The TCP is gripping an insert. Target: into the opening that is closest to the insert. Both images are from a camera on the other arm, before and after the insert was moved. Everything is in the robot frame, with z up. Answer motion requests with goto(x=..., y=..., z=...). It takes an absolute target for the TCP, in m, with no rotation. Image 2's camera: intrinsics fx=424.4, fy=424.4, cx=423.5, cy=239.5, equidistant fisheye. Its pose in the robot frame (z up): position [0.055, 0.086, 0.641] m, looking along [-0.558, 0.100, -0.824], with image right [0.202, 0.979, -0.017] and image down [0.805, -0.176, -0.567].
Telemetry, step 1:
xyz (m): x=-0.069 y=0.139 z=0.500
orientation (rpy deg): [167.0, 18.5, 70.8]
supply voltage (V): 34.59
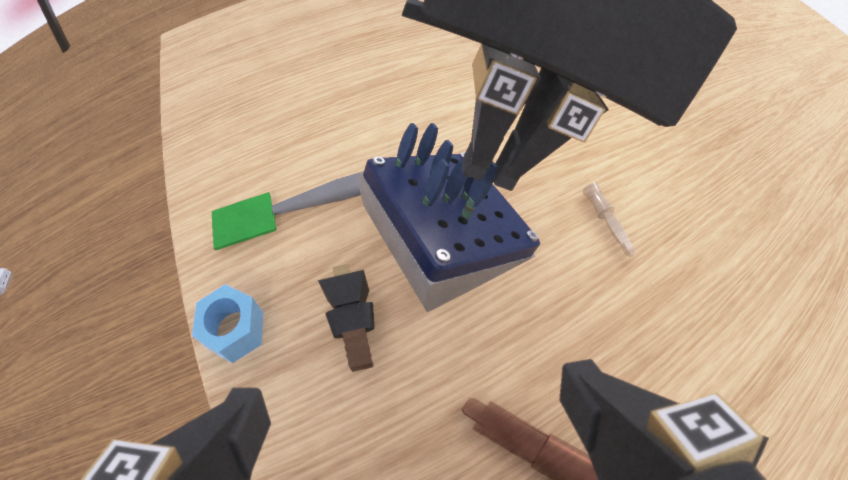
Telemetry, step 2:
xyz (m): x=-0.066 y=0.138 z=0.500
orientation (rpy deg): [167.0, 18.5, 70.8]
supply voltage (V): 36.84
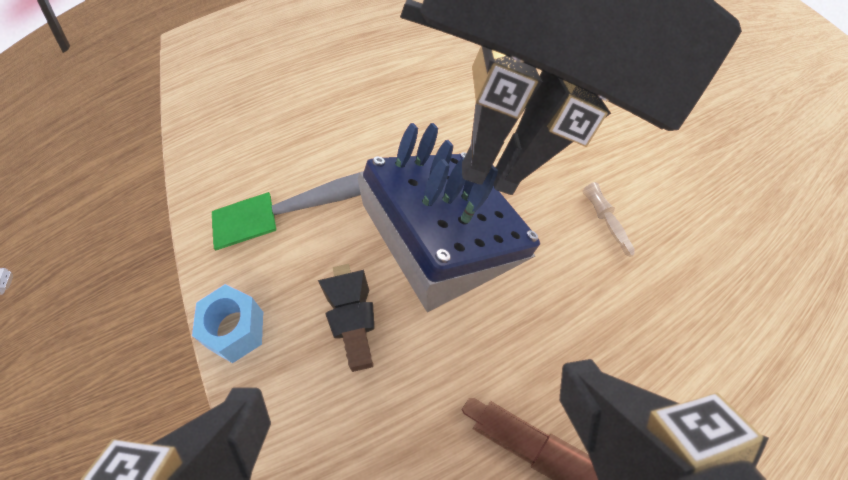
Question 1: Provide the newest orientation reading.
[167.0, 18.5, 70.8]
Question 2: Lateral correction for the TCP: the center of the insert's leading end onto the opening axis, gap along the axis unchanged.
goto(x=-0.068, y=0.139, z=0.500)
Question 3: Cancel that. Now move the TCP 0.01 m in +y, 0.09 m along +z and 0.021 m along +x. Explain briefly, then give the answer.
Now at x=-0.066 y=0.138 z=0.500
Move by x=0.021 y=0.010 z=0.090
x: -0.066 + 0.021 = -0.045
y: 0.138 + 0.010 = 0.148
z: 0.500 + 0.090 = 0.590
Answer: goto(x=-0.045, y=0.148, z=0.590)
